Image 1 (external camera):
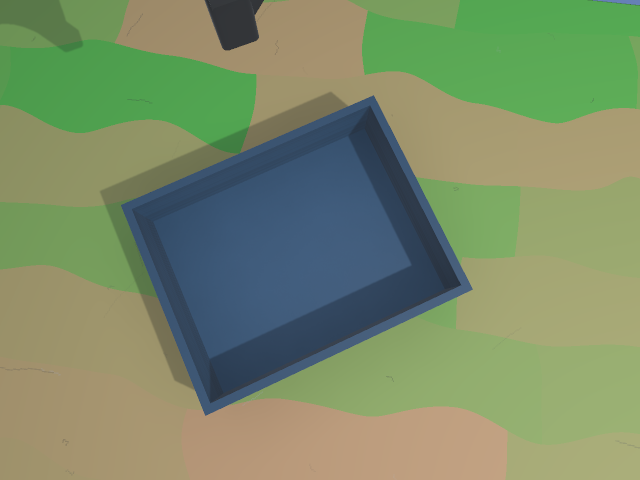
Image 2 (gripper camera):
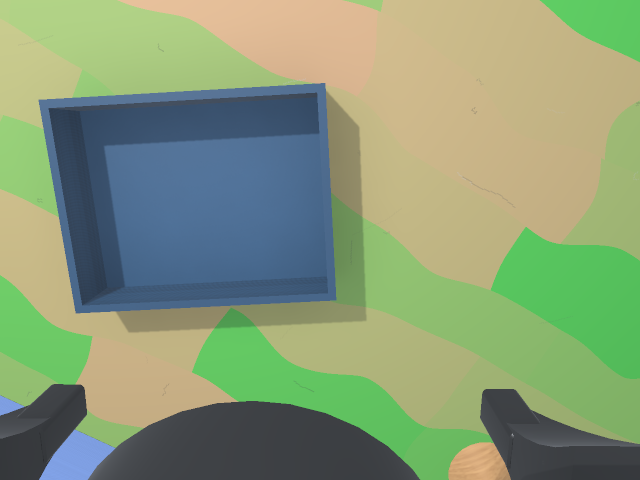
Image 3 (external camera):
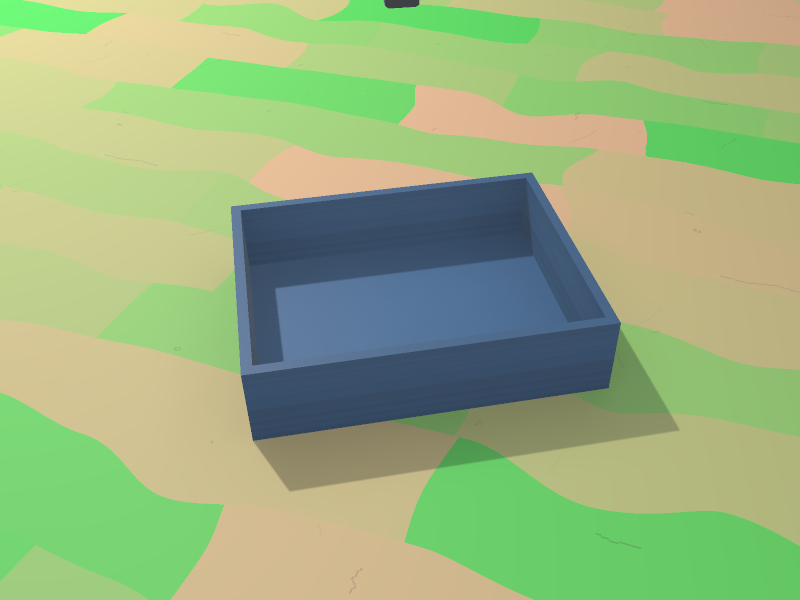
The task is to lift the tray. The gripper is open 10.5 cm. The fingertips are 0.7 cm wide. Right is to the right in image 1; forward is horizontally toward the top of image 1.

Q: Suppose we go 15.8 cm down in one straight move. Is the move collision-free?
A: No.
